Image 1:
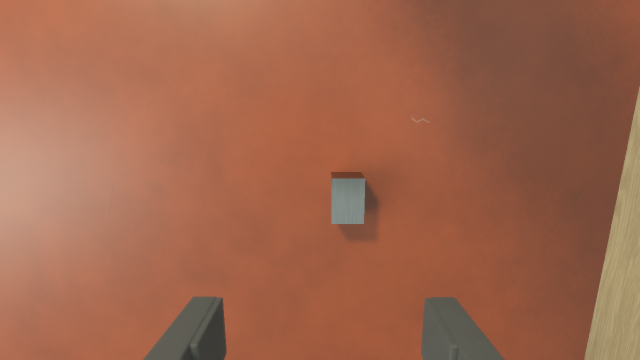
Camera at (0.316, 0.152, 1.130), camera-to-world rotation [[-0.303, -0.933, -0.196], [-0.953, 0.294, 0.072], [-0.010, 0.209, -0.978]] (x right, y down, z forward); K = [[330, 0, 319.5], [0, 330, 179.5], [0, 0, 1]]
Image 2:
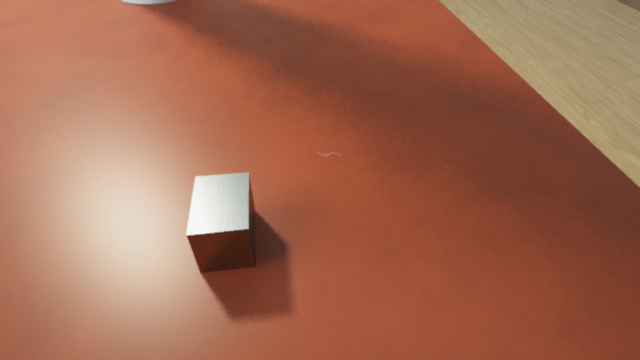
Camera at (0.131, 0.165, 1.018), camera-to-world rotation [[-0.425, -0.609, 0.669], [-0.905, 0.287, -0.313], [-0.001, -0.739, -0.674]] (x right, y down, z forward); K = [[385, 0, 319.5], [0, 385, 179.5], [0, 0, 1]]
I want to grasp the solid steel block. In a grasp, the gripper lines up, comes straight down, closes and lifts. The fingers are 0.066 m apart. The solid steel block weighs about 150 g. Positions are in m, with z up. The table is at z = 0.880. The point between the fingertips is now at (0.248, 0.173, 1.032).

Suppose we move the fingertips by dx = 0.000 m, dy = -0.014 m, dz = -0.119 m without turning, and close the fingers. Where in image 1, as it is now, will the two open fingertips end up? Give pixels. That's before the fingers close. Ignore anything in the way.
(295, 209) and (391, 209)

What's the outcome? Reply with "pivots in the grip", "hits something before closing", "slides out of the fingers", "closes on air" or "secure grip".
closes on air

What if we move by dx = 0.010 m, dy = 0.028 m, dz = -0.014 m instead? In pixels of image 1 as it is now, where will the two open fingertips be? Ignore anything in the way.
(156, 299) and (331, 300)

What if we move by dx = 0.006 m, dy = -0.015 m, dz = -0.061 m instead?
(283, 231) and (413, 231)

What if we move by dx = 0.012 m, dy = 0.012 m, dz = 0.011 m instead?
(162, 323) and (384, 324)

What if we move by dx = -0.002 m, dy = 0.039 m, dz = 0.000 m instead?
(122, 358) and (313, 359)

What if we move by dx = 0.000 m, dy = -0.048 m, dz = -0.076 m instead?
(346, 214) and (466, 214)

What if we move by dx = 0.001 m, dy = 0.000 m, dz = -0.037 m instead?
(248, 269) and (397, 270)
